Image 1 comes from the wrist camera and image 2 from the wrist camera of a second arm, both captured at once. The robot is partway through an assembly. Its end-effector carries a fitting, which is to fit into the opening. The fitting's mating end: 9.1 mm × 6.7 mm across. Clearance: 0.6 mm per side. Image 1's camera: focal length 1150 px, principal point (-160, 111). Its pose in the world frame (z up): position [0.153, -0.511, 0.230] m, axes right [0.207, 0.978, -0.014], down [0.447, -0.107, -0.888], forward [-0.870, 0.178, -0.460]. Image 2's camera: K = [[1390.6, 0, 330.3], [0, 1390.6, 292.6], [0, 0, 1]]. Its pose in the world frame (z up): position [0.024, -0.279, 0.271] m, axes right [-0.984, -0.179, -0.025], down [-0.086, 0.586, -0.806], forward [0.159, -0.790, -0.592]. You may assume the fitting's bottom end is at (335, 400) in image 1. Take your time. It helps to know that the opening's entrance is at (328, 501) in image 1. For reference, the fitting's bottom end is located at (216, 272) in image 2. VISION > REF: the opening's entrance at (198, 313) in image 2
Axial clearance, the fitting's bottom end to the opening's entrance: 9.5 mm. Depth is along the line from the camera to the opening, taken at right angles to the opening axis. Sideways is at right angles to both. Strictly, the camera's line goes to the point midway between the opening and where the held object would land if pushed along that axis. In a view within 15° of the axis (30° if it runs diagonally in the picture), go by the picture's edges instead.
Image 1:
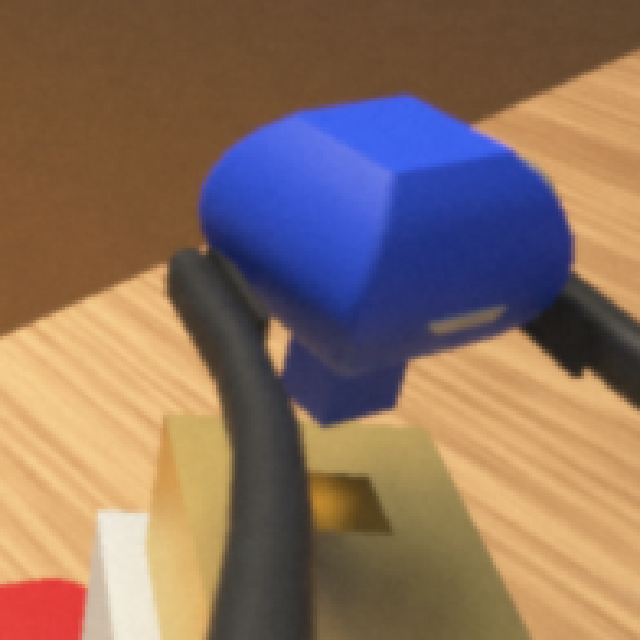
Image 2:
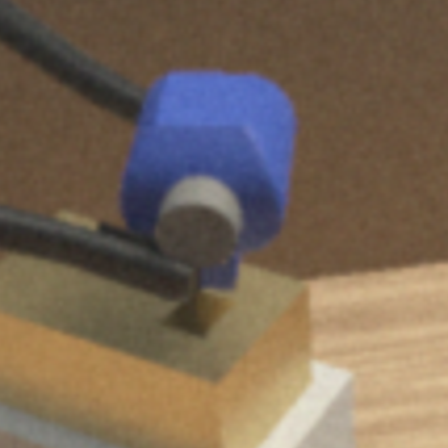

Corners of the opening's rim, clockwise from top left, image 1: (266, 469), (369, 475), (394, 535), (285, 528)
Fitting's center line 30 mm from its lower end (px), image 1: (400, 134)
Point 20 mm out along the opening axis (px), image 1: (367, 345)
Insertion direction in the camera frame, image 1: [0.01, 0.89, 0.46]
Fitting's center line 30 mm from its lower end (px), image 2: (207, 100)
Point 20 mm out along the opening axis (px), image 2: (187, 205)
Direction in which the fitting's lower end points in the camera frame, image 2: [-0.01, 0.78, 0.63]
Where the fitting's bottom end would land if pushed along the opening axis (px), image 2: (221, 321)
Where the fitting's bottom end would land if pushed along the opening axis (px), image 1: (319, 469)
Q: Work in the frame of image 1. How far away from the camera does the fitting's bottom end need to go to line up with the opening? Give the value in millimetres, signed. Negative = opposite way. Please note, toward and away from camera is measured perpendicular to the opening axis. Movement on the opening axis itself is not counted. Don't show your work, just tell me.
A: -4.2
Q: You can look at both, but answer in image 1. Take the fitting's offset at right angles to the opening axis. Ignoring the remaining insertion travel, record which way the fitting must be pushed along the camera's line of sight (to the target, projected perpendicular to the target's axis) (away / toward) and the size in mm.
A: Toward, 4.2 mm
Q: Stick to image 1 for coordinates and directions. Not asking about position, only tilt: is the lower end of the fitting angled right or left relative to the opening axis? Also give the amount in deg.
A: 0°
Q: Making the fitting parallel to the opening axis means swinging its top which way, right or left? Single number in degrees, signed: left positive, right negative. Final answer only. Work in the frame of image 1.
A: 0
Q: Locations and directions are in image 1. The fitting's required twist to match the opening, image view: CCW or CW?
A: CW
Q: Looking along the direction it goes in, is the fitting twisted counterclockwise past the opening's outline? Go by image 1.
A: Yes.
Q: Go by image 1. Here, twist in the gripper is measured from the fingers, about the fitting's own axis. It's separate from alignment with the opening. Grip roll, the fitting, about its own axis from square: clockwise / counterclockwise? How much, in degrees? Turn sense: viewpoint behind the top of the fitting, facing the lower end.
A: Counterclockwise, 20°
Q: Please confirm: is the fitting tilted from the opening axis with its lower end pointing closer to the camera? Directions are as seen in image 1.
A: Yes
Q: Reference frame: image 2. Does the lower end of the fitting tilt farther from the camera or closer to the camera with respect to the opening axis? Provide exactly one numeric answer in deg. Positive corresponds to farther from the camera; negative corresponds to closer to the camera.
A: 3
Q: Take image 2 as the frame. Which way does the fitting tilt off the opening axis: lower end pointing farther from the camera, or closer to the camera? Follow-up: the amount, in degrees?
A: Farther, 3°
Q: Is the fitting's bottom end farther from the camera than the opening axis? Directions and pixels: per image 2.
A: No
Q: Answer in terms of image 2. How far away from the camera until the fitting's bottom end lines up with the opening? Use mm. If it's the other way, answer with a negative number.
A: 2.8
